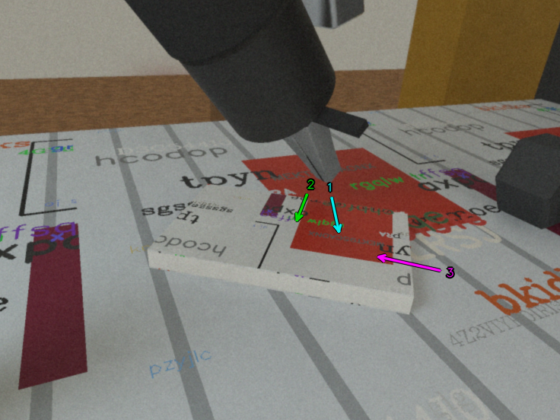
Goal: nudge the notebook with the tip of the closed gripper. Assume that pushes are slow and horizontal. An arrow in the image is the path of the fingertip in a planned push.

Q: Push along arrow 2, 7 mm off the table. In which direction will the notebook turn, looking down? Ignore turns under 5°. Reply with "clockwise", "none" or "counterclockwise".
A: none
